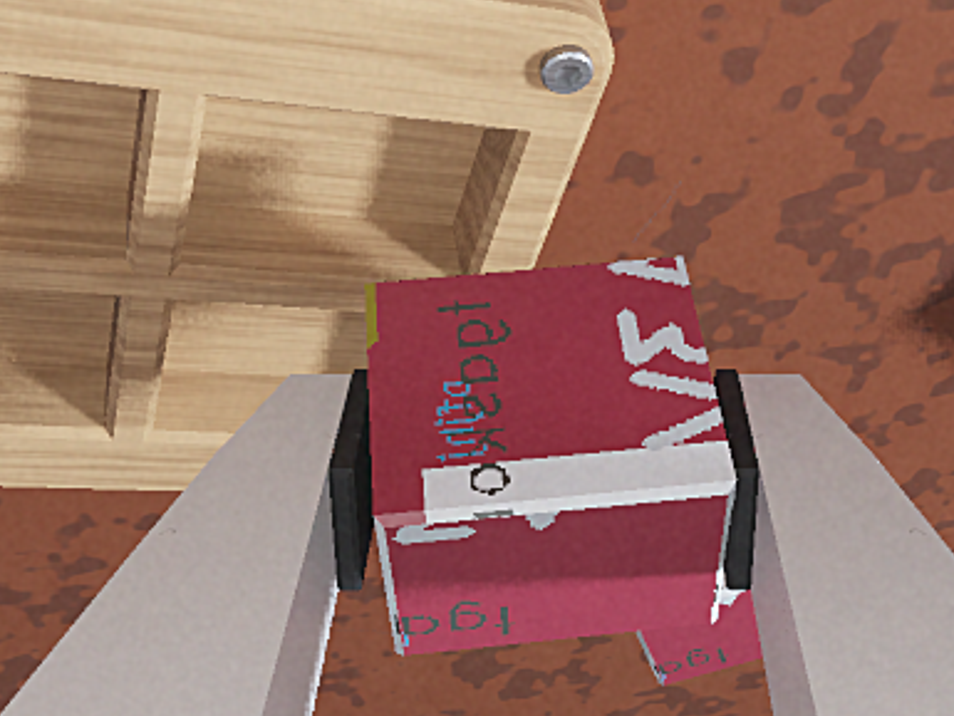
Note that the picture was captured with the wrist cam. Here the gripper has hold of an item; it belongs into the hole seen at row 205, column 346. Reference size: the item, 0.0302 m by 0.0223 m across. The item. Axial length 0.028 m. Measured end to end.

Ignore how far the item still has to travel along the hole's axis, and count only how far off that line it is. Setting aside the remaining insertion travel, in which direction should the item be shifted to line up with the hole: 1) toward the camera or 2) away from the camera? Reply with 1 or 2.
1

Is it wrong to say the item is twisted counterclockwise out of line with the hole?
No

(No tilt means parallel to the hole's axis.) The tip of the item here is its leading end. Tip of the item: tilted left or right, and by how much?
Right by 3°

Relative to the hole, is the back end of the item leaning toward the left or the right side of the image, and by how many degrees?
Toward the left side, 3 degrees

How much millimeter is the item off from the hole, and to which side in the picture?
16.0 mm to the right
